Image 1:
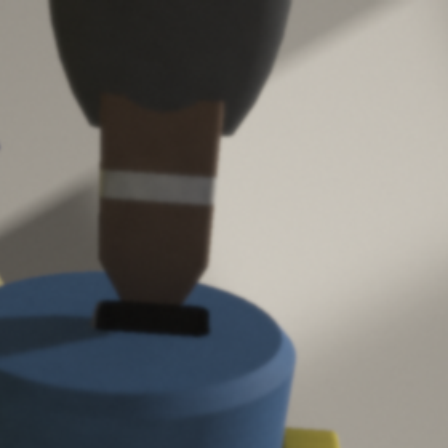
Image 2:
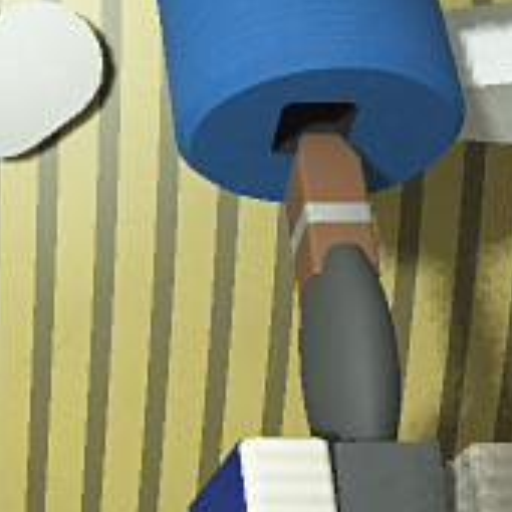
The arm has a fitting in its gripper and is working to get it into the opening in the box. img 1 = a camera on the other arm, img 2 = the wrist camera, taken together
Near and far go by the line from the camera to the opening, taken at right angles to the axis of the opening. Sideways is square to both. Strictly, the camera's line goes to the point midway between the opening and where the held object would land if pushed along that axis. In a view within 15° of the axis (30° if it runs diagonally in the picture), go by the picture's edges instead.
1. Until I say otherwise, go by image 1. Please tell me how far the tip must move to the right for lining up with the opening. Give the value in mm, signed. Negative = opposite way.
0.0
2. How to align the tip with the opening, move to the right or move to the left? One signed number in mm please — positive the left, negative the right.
0.0
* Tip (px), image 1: (152, 294)
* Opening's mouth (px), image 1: (151, 317)
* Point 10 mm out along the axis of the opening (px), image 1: (156, 218)
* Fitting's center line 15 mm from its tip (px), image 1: (161, 135)
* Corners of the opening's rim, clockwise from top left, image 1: (97, 298), (208, 306), (210, 338), (87, 329)
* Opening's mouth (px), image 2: (313, 129)
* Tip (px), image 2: (316, 147)
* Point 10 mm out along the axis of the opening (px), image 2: (326, 204)
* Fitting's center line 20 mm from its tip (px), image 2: (340, 305)
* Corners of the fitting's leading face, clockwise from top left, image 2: (302, 133), (340, 133), (330, 160), (293, 160)
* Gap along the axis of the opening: 2.4 mm
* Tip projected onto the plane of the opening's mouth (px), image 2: (313, 129)
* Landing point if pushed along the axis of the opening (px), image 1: (151, 317)
